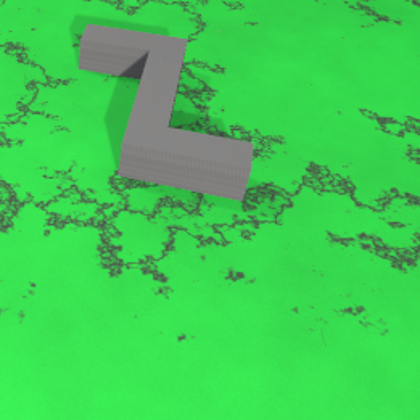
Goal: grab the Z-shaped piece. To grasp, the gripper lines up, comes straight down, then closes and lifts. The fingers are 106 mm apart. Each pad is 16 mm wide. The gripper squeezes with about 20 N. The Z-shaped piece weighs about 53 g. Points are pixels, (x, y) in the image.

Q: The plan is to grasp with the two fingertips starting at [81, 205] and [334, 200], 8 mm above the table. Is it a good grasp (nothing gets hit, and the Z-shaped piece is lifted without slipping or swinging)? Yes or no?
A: No
